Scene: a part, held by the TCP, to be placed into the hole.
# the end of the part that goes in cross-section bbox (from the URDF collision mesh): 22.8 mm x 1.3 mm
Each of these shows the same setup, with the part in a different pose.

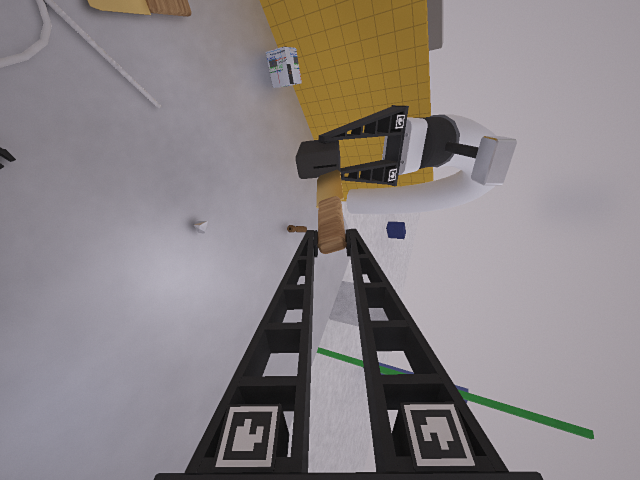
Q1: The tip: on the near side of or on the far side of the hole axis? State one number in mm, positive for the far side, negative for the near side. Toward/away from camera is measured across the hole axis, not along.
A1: -1
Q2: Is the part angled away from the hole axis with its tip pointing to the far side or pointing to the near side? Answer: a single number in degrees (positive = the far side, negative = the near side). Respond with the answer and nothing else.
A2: -0.8
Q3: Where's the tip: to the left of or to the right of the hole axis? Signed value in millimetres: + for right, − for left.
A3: 4
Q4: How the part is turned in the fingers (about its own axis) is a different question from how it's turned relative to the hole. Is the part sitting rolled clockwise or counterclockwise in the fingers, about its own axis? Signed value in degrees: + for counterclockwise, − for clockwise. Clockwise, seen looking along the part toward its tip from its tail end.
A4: 18.2

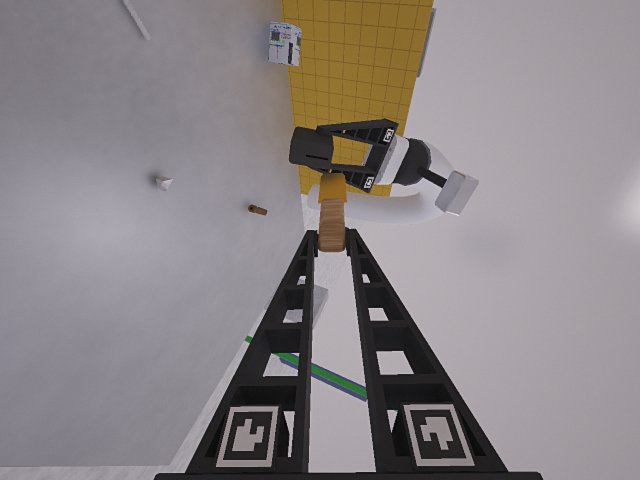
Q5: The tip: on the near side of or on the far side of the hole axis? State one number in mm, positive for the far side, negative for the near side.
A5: 6
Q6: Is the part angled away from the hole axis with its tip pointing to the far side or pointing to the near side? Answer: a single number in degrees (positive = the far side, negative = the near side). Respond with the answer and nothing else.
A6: 0.4
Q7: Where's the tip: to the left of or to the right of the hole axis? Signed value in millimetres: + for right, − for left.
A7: 15
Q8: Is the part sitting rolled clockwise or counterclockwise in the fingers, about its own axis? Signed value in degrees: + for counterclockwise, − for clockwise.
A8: 0.0

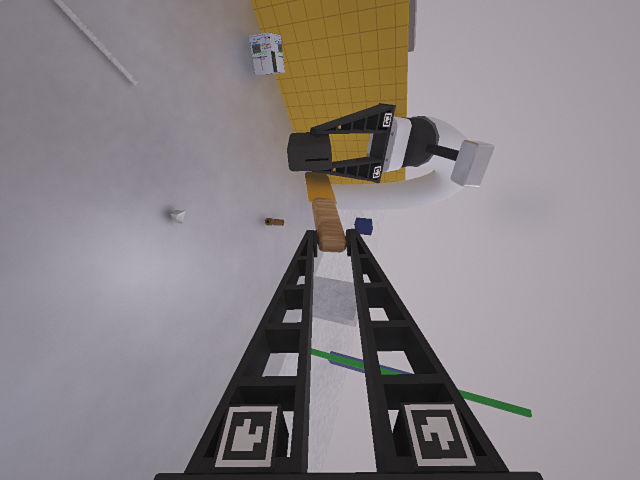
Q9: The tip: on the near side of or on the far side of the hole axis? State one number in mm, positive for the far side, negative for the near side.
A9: 5
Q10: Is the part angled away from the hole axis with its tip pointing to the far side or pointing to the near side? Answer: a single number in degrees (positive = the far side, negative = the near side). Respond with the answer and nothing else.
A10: -0.4
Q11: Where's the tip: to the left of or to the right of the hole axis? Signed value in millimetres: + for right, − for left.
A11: -2
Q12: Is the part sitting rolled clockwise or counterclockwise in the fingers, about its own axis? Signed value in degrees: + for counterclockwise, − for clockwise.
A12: -11.6

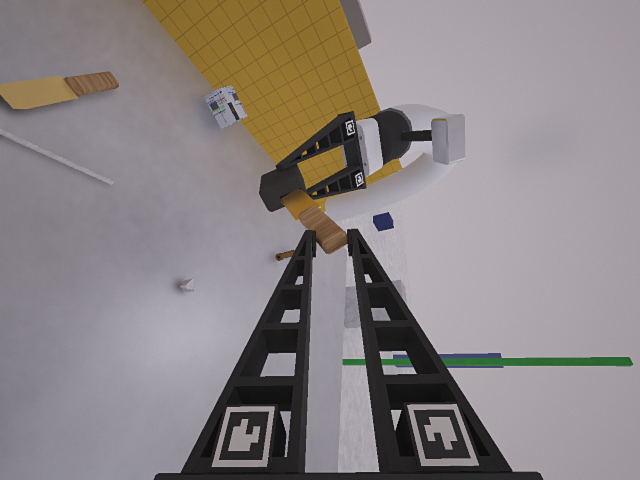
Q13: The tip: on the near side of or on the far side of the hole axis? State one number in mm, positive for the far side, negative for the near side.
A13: -3
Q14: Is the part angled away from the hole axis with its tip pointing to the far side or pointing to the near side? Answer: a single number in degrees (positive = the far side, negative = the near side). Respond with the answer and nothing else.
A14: 5.5
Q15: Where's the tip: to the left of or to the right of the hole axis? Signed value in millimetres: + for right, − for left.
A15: -1
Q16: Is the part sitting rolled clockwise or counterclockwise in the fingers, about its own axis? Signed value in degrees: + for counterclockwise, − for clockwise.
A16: 22.5

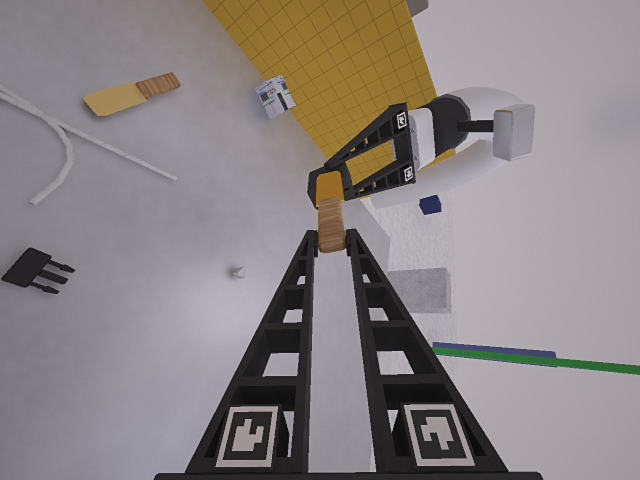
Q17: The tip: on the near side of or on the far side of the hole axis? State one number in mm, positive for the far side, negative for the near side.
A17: -23
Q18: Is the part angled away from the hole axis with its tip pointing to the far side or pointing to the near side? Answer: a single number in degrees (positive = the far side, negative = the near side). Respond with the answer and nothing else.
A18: 0.0
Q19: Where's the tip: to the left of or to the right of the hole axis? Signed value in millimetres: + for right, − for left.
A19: -8
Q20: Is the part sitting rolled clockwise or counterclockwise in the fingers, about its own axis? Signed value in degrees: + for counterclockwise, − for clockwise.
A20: 10.6

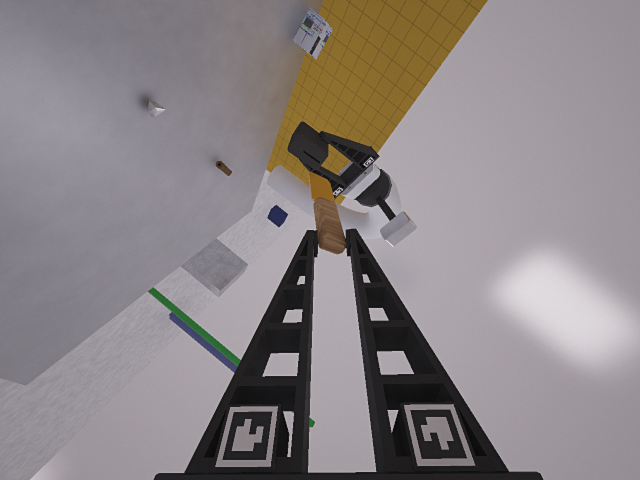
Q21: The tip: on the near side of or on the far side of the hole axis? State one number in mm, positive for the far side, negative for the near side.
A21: -10
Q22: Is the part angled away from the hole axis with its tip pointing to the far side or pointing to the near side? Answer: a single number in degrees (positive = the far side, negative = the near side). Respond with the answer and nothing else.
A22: 4.5
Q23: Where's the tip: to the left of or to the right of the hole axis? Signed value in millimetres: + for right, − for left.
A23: 10
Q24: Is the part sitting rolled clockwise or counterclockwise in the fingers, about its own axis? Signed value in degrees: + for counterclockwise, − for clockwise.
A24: -29.9
